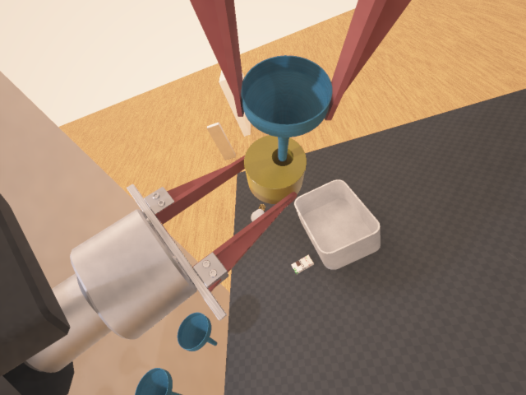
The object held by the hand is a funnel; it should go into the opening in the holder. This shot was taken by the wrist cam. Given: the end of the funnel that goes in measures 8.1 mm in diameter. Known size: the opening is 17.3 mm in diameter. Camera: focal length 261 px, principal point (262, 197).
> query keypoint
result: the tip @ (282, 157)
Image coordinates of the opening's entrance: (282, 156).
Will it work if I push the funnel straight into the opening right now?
Yes. It's lined up and straight, so guide it straight in.

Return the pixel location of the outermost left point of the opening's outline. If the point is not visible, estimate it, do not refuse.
(271, 156)

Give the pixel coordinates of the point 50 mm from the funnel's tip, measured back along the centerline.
(284, 115)

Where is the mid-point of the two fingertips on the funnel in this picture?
(284, 112)

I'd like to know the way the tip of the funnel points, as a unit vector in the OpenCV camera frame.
[0.04, 0.38, 0.93]

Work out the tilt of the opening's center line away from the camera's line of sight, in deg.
31.0 deg

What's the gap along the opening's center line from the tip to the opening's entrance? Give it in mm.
1.6 mm

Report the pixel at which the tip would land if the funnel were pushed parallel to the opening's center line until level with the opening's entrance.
(282, 158)
